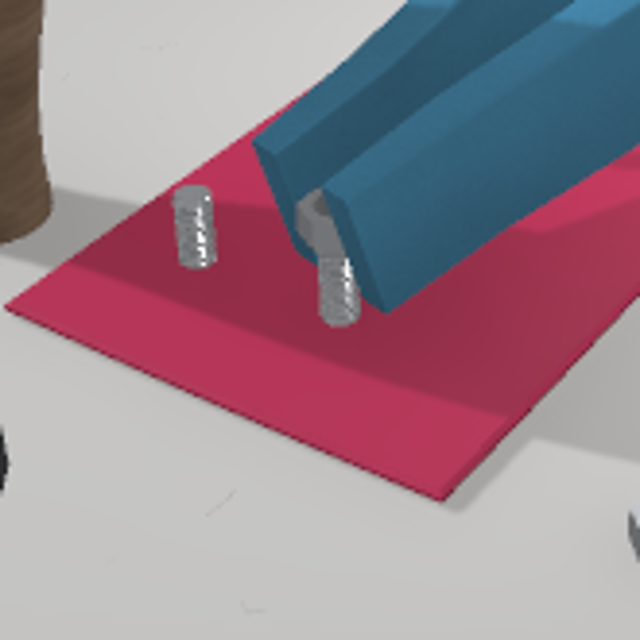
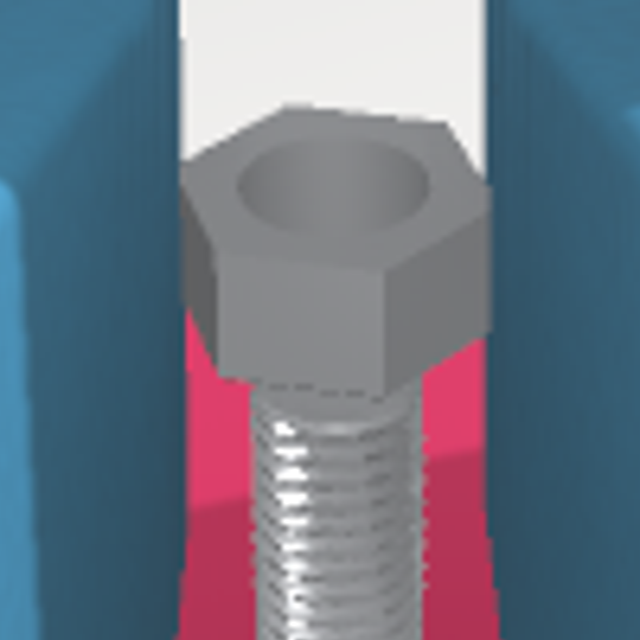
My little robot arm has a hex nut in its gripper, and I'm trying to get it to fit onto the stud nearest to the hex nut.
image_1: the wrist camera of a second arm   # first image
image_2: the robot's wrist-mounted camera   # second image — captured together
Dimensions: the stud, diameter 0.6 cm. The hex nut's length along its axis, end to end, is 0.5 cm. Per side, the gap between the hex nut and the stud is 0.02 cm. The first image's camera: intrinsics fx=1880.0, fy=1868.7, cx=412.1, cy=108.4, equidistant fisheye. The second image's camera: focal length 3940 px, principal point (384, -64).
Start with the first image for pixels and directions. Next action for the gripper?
It's lined up and straight, so slide it straight on.
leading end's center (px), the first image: (336, 234)
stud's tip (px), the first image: (337, 249)
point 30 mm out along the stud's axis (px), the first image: (330, 65)
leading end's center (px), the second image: (335, 315)
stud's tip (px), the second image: (336, 379)
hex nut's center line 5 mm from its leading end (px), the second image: (334, 188)
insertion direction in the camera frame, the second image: [0.00, 0.88, 0.47]
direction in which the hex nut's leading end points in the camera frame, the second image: [0.00, 0.88, 0.47]
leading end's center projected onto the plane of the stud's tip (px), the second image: (336, 377)
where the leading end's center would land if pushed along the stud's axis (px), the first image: (337, 249)
